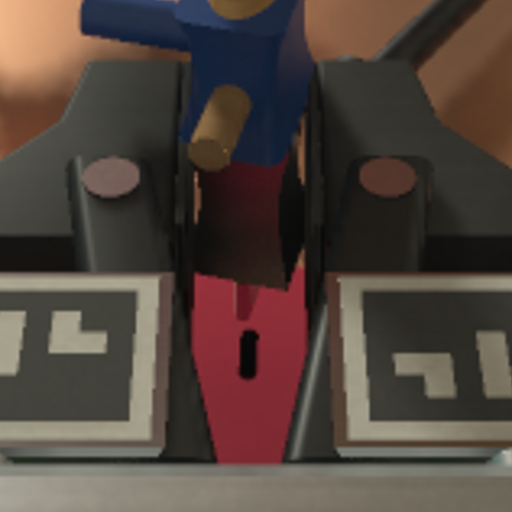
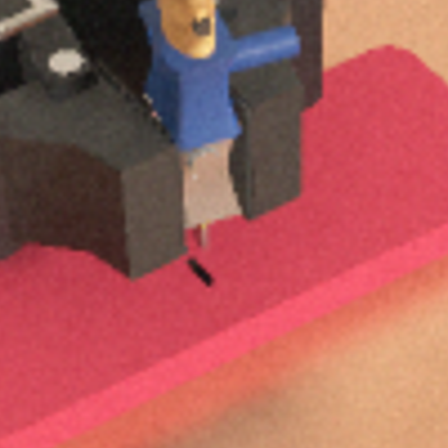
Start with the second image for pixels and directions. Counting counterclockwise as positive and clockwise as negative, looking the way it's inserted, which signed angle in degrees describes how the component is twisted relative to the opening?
-13°

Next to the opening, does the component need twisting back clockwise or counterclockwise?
counterclockwise

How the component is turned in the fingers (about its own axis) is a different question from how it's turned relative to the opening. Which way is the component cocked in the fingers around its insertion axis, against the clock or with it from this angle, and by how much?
With the clock, 15°

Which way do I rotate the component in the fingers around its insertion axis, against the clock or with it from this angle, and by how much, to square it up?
Against the clock, 15°
